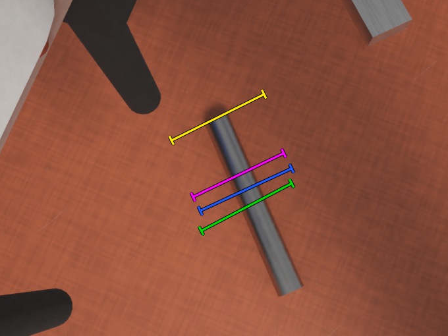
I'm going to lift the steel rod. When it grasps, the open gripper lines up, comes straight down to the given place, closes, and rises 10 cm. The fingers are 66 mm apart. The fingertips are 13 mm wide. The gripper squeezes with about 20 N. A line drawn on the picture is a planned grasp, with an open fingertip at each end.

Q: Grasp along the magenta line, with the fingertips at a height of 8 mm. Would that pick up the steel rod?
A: Yes
